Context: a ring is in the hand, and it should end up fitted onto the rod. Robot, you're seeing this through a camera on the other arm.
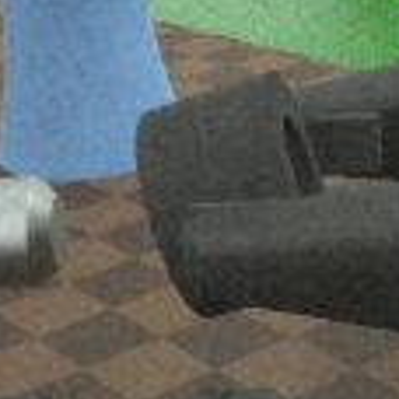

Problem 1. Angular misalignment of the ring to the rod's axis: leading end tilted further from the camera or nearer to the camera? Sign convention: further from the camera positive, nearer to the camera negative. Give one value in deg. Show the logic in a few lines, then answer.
If it were straight, the ring would be seen about 81° from end-on
It's seen about 75° from end-on
Its rear end leans 81 - 75 = 6° nearer to the camera, so its leading end points further from the camera
Answer: +6

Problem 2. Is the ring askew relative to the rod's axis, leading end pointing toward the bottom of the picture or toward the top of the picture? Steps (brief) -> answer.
Leading end at (176, 215)
10 mm back along its center line: (273, 185)
If it were straight, that would be at (279, 210)
The difference has a component of 25.1 px toward the top of the picture
At about 10.41 px/mm, that's 25.1 / 10.41 = 2.4 mm
Its rear end leans asin(2.4 / 10) = 14° that way, so its leading end points toward the bottom of the picture
Answer: down

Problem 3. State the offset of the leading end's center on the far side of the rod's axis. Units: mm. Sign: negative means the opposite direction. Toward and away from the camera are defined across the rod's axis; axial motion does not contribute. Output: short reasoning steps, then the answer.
Leading end at (176, 215), rod at (59, 231)
Gap along the axis ≈ 11.6 mm
Pushed straight on, it lands at (61, 220)
Its miss has a component of 2.8 px further from the camera
Scale that way ≈ 2.38 px/mm
Offset = 2.8 / 2.38 = 1.2 mm
Answer: +1.2

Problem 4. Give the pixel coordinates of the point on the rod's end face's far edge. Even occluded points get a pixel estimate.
(67, 230)

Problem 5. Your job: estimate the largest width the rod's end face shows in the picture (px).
72

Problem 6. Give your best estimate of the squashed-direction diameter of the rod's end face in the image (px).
17

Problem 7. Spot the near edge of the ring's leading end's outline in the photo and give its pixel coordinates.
(147, 219)

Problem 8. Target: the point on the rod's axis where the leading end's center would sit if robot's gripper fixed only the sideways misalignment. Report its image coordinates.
(175, 226)
